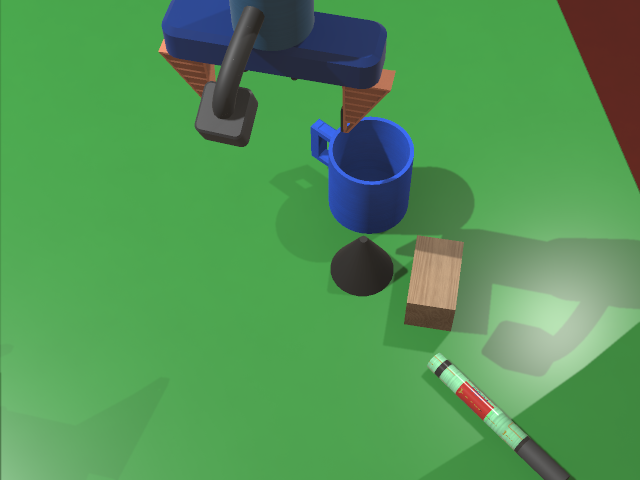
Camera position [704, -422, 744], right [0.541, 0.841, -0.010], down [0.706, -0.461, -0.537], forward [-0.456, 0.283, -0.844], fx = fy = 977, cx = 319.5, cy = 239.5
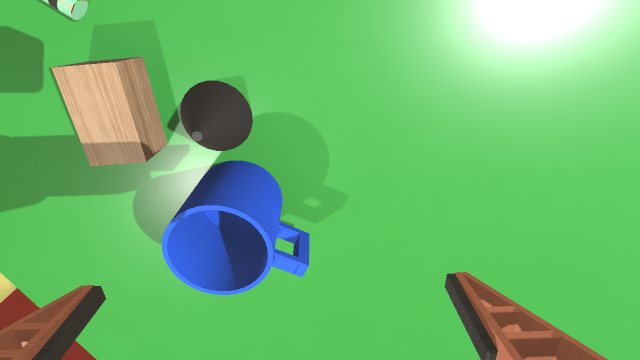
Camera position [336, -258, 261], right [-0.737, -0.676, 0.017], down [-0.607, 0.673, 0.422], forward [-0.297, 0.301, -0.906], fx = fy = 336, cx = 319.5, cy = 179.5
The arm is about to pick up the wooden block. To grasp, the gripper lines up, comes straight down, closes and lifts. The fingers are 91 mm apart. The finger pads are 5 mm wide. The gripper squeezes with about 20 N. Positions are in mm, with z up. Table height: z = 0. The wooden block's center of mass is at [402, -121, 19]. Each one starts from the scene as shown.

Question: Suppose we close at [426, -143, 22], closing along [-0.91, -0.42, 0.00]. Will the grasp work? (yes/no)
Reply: no

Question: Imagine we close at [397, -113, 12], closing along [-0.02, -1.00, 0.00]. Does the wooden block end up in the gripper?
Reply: Yes

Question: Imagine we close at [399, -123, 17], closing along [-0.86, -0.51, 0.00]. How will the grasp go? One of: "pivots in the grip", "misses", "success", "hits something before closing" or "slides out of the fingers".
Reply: hits something before closing

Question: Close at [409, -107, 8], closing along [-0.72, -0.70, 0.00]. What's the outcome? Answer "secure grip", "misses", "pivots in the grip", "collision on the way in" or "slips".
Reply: secure grip

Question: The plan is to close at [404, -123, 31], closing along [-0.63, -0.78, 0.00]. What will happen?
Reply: It's held firmly, and lifts cleanly.

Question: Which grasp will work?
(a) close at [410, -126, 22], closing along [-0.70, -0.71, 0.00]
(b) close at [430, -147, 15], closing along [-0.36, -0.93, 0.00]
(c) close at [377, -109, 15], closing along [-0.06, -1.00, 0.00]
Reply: (a)

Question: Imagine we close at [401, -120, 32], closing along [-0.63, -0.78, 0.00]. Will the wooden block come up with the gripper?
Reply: Yes.
